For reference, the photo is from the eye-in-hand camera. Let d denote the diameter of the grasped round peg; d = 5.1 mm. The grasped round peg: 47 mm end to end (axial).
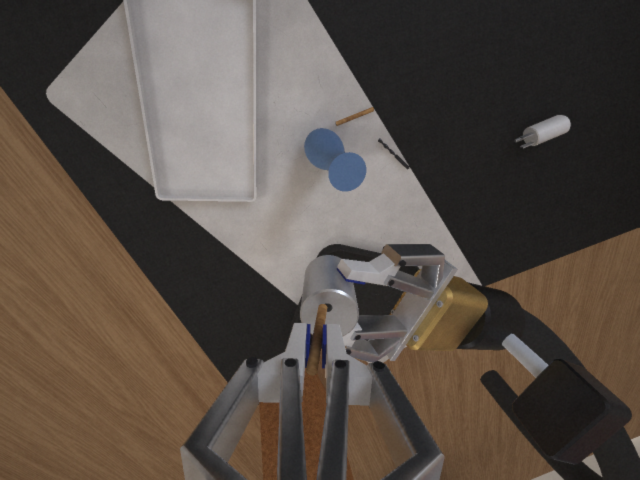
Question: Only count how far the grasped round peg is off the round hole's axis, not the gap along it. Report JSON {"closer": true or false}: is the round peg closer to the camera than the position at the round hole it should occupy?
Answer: {"closer": true}
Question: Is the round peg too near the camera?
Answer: Yes
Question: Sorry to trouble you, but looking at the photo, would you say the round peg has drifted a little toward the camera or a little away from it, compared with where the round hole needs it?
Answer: toward
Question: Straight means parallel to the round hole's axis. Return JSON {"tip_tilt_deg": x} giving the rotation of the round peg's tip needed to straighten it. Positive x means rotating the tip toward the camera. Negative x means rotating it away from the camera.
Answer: {"tip_tilt_deg": -5}
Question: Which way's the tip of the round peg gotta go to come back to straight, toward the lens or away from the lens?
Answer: Away
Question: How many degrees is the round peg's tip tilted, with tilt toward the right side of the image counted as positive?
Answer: 6°
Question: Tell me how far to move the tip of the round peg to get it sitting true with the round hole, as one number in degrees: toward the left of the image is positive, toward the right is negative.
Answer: 6°
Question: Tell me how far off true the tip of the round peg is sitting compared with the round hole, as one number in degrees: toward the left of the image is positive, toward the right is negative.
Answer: -6°
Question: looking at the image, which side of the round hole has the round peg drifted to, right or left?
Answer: left
